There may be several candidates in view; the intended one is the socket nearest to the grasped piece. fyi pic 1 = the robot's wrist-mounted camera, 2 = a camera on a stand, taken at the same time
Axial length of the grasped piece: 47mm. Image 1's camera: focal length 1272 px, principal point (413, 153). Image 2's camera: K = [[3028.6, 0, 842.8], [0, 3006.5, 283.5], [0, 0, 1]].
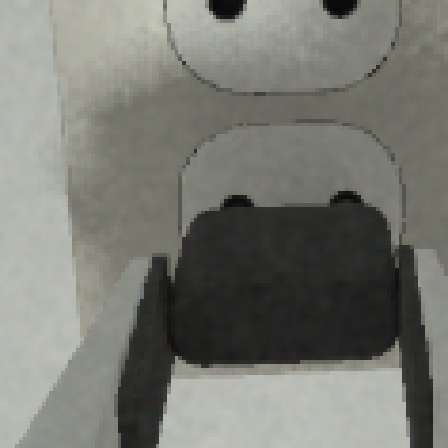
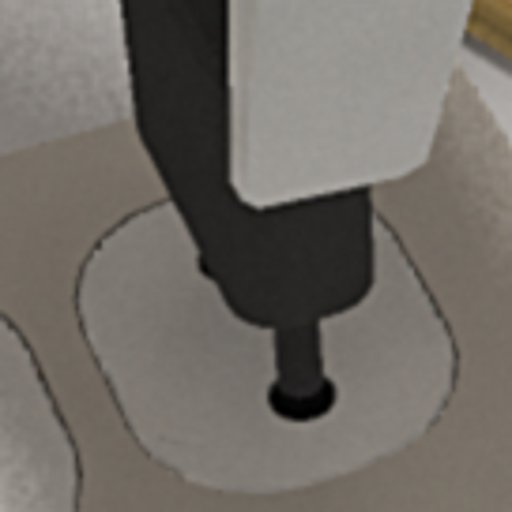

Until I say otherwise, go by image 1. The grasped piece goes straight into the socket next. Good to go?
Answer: Yes. It's lined up and straight, so guide it straight in.
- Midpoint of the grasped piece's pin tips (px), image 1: (291, 213)
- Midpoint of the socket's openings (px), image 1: (292, 210)
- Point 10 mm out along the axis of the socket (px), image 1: (290, 229)
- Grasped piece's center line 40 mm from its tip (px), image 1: (285, 303)
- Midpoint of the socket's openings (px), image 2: (265, 326)
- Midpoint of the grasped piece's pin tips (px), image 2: (264, 313)
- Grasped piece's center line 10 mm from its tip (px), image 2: (257, 242)
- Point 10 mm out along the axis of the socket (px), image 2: (259, 256)
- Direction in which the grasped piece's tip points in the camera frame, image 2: [-0.08, 0.67, 0.74]
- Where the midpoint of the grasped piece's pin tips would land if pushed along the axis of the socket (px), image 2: (265, 326)
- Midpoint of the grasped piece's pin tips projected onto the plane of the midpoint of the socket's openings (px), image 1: (292, 209)
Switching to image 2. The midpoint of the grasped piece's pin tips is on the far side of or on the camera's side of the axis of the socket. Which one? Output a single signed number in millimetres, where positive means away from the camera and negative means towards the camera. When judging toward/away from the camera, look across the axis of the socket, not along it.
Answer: 0
